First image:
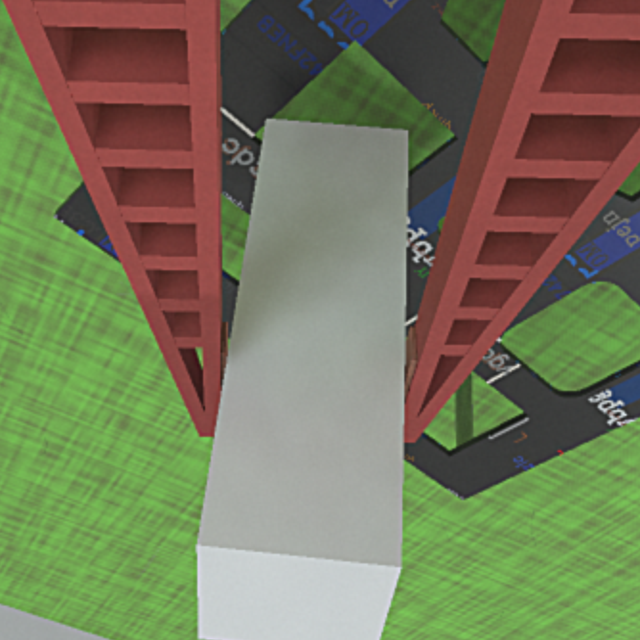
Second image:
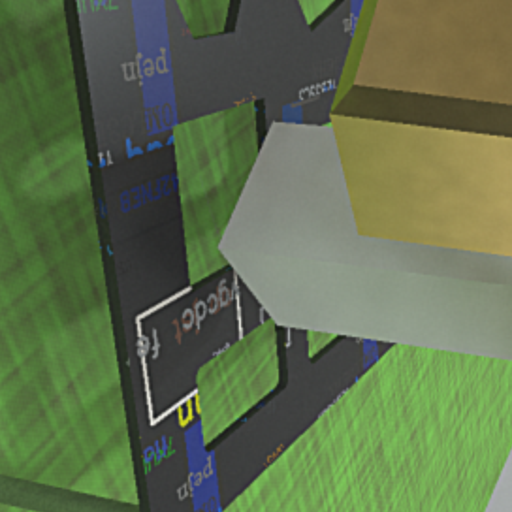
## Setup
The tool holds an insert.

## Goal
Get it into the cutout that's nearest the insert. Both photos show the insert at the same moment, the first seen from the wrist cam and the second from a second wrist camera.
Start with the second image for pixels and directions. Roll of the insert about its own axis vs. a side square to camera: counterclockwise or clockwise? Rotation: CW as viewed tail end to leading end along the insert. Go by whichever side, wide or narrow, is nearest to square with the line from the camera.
clockwise
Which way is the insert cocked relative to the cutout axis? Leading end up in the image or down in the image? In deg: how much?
0 deg
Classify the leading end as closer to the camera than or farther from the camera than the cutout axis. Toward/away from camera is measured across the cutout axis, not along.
farther
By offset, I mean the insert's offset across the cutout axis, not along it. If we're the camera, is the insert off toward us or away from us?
away from us
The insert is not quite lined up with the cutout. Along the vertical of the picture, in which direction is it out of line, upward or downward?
Downward
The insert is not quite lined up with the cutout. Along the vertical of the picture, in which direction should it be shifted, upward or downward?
Upward
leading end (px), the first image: [330, 183]
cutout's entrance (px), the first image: [352, 138]
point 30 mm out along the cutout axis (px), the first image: [344, 242]
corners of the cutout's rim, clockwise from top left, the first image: [250, 138], [355, 40], [458, 138], [351, 222]
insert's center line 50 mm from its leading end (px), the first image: [312, 380]
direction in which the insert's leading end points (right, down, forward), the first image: [0.12, -0.80, 0.59]
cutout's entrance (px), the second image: [229, 191]
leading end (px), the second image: [275, 226]
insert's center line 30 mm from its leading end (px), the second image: [437, 246]
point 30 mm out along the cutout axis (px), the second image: [388, 209]
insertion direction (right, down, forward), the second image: [-0.95, -0.14, 0.27]
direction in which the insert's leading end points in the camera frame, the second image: [-0.95, -0.14, 0.26]
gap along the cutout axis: 9 mm
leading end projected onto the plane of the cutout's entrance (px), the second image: [232, 221]
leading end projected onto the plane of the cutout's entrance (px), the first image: [332, 156]
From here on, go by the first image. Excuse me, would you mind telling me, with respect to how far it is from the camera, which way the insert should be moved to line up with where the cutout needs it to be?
Nearer the camera
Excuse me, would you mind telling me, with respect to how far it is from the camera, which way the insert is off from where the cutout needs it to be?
Too far from the camera
